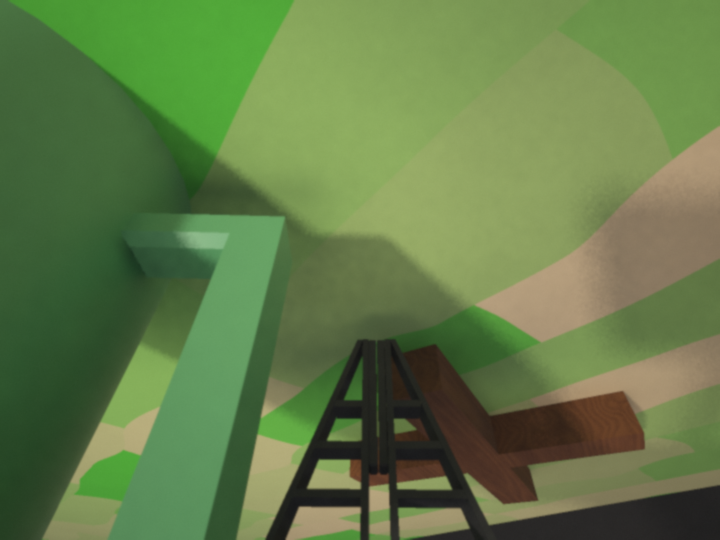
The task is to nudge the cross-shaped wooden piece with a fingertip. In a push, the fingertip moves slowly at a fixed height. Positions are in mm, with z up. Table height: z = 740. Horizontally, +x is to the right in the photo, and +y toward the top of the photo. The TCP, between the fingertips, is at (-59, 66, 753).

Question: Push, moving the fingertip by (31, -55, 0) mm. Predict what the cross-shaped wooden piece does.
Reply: It slides along with almost no turn.

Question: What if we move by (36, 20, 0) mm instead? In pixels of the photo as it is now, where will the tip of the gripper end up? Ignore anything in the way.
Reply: (513, 306)

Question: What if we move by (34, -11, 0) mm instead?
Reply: (481, 365)

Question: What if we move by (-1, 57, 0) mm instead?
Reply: (379, 185)

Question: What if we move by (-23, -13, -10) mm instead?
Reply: (308, 341)
